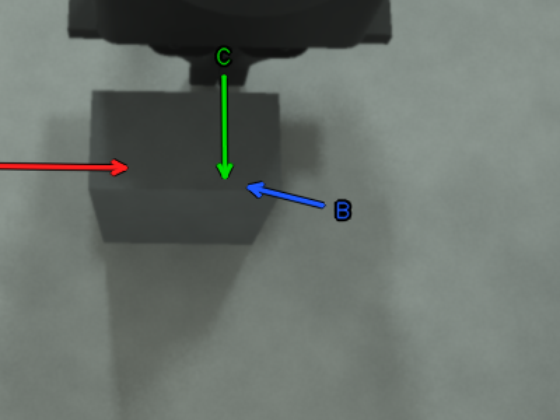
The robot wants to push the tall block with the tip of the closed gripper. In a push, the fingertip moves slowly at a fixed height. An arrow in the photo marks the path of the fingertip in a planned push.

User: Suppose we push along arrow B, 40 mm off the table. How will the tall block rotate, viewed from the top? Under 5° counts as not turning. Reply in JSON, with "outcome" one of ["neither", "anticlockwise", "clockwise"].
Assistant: {"outcome": "neither"}
